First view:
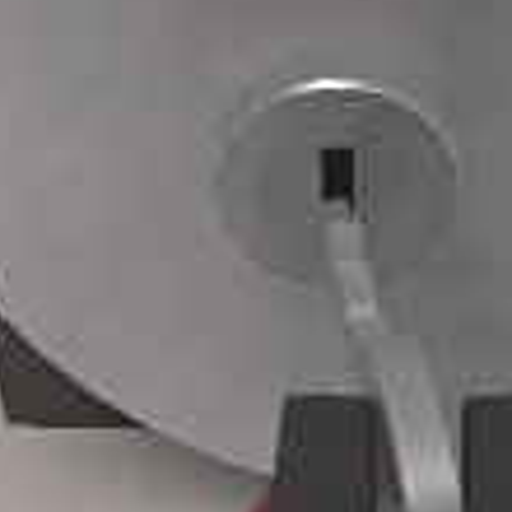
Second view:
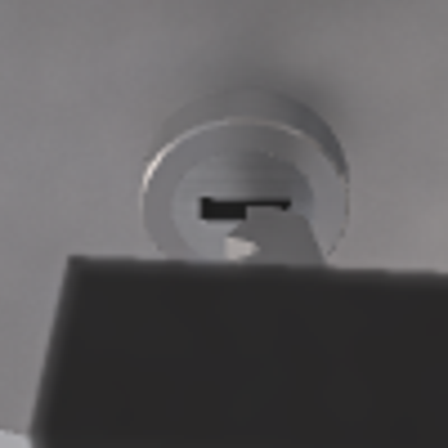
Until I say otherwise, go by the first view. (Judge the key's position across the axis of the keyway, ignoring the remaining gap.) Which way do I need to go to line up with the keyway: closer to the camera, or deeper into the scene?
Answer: Closer to the camera.
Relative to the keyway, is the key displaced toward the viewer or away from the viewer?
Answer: Away from the viewer
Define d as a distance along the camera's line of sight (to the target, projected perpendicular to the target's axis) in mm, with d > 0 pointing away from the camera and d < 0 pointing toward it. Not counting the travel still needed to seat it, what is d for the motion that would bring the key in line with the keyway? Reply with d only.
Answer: -1.5
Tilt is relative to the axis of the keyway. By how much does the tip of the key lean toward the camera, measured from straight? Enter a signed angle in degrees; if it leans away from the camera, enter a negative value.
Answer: 8°
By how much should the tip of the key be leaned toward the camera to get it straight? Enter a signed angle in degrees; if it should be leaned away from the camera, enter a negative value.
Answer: -8°
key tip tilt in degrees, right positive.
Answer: -10
